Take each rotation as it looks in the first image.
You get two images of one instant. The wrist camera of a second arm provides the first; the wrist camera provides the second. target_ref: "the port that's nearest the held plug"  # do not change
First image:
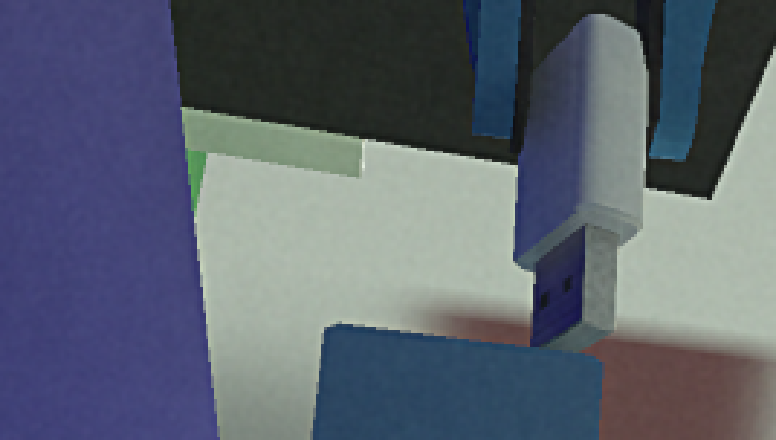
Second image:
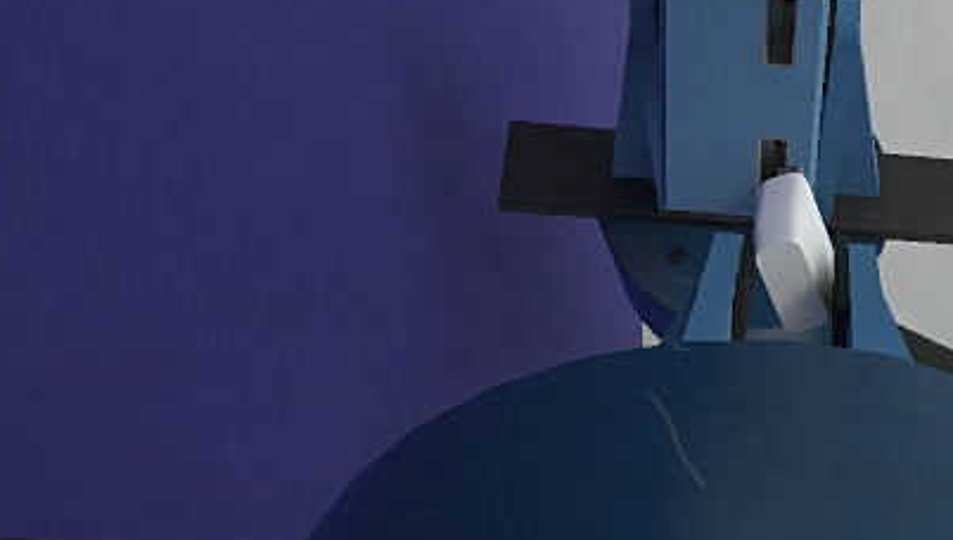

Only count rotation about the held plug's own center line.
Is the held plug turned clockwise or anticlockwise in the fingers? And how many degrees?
clockwise, 23 degrees
